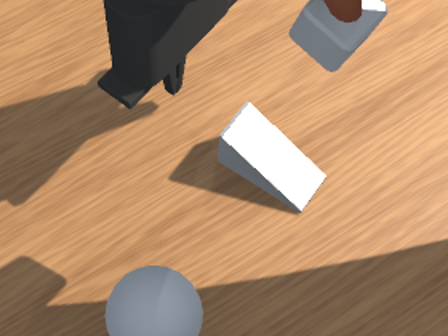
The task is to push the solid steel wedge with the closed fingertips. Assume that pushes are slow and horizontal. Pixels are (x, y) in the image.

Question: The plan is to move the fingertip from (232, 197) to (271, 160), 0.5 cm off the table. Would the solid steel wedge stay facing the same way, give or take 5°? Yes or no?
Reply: No
